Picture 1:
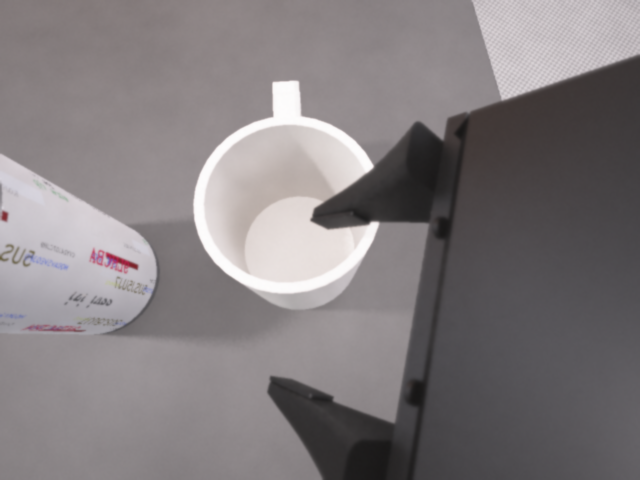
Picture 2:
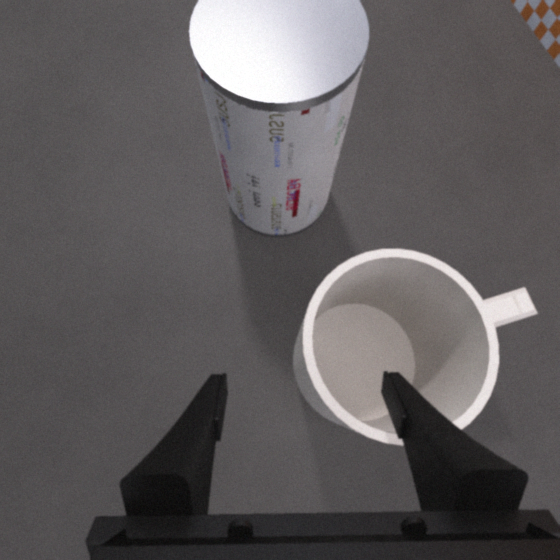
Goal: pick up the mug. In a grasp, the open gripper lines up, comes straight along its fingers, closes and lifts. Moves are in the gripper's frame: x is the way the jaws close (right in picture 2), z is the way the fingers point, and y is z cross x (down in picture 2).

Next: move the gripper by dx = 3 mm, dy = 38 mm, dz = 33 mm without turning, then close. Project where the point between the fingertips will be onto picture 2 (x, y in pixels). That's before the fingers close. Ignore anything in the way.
(304, 403)

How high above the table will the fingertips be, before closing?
49 mm

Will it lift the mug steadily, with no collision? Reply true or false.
false
